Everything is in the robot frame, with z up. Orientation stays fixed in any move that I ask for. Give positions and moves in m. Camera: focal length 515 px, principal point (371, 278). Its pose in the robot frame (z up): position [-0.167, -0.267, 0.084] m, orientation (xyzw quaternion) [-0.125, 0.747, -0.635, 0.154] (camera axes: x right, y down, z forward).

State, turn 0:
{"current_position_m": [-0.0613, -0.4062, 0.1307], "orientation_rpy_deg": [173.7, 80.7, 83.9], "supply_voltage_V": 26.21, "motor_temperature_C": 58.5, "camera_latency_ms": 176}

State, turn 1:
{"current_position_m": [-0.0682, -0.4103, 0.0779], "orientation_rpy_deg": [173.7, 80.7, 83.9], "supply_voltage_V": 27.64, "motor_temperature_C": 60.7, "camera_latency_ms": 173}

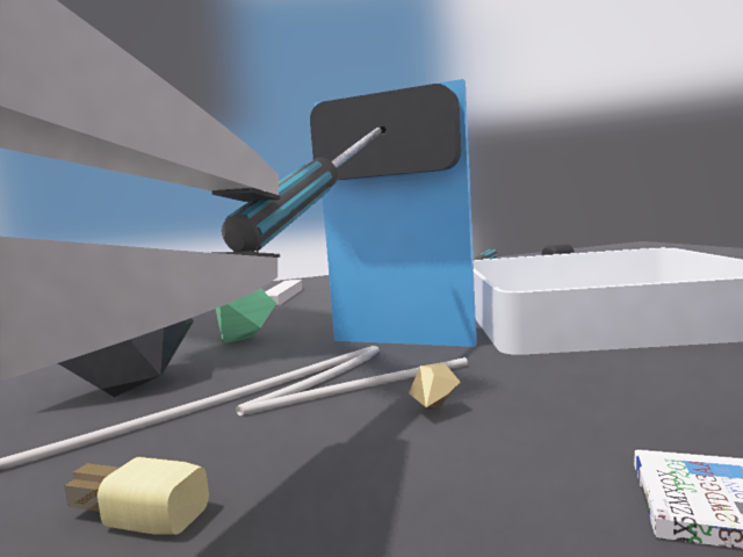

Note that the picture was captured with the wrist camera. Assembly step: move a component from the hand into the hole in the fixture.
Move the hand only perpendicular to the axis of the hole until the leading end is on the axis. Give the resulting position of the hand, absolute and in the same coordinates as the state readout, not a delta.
[-0.0672, -0.4103, 0.0792]
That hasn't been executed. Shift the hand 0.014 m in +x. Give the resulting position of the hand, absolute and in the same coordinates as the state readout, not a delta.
[-0.0542, -0.4103, 0.0779]
